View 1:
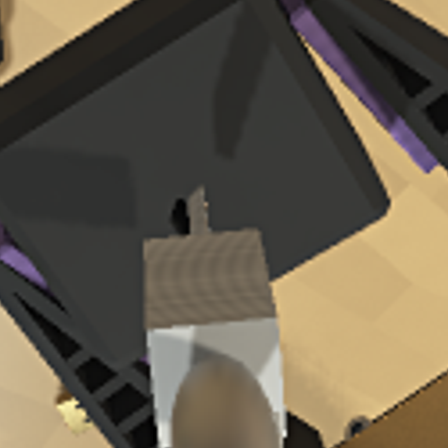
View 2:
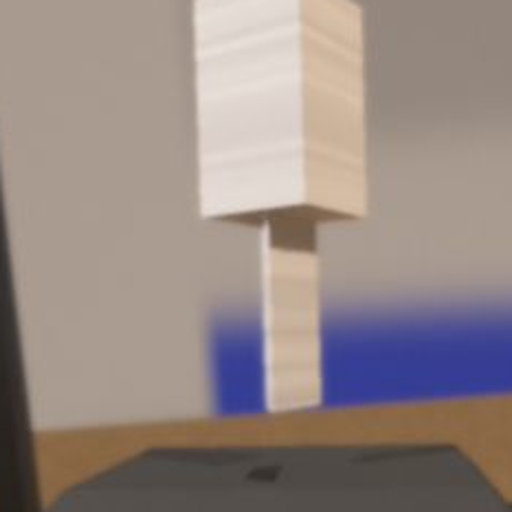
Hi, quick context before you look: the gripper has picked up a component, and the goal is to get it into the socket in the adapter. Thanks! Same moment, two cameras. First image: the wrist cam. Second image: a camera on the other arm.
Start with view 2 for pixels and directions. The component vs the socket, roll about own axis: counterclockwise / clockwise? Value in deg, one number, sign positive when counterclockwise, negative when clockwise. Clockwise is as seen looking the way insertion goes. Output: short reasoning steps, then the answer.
Across its tip, its midline runs from [282, 407] to [298, 408]
Matched to the socket, that would run from [281, 408] to [300, 407]
So it's rolled about 27° clockwise
Answer: -27
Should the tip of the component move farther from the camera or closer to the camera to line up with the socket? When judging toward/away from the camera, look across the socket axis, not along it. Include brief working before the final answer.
View 2: tip at [290, 408], socket at [264, 473]
View 1: tip at [197, 220], socket at [194, 236]
Let g be the gap along the axis, d the offset away from view 2's camera, and s the offset to the right in view 2
s ≈ 2.4 mm
In view 2 it looks 5.4 mm out along the axis: 0.99 g + 0.15 d = 5.4
In view 1 it looks -1.5 mm out along the axis: 0.38 g - 0.78 d - 0.49 s = -1.5
Solving: g = 5.0 mm, d = 2.9 mm
Answer: closer
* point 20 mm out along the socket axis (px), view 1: [203, 321]
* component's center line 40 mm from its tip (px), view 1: [222, 426]
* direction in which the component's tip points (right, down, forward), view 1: [-0.04, -0.44, 0.90]
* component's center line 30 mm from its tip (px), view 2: [280, 49]
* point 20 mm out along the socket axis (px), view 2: [256, 227]
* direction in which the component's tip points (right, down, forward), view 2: [0.03, 1.00, 0.05]
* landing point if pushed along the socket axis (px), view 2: [292, 467]
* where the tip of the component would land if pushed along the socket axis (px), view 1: [195, 202]
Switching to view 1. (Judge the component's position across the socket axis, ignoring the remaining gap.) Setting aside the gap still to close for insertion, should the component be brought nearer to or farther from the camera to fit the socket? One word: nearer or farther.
farther
